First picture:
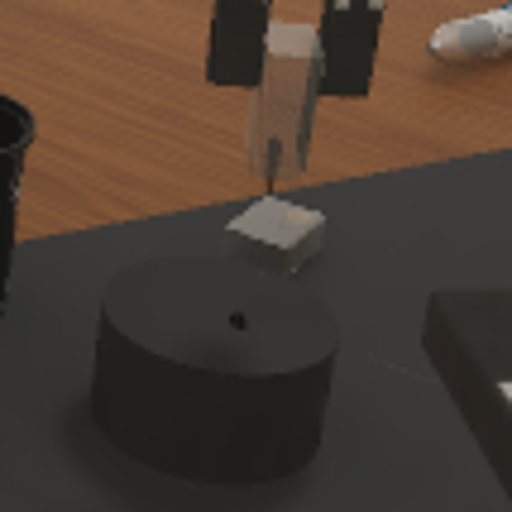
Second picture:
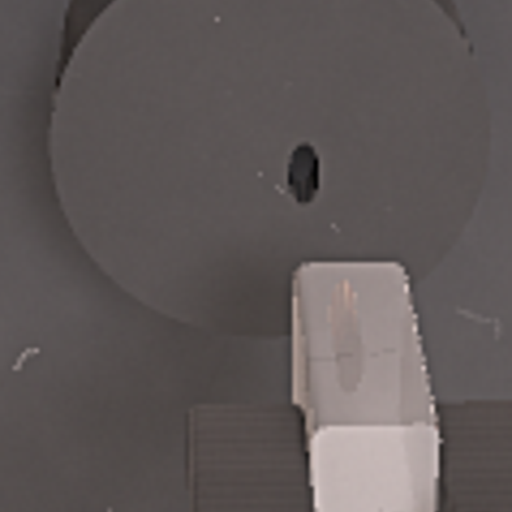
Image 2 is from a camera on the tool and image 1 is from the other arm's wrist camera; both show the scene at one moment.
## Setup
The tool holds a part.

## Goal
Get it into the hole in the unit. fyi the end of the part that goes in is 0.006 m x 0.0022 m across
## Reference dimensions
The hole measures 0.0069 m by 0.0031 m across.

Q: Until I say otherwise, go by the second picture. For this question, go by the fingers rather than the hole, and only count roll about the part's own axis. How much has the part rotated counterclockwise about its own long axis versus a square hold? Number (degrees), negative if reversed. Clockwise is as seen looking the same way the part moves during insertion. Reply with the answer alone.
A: 0
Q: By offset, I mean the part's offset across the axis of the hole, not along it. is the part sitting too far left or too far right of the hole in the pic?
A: too far right
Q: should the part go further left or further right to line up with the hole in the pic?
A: further left
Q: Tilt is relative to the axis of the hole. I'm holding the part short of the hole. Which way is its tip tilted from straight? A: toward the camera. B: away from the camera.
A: A
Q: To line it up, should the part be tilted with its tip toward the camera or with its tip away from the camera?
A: Tilt it 2° with its tip away from the camera.
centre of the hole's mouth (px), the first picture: (238, 321)
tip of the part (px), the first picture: (268, 185)
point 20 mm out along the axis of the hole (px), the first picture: (253, 224)
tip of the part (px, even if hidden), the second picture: (342, 308)
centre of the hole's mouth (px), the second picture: (304, 174)
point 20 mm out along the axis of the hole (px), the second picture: (317, 271)
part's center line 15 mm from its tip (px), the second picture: (357, 408)
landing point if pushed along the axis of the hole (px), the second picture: (319, 168)
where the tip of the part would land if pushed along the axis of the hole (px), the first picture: (247, 320)
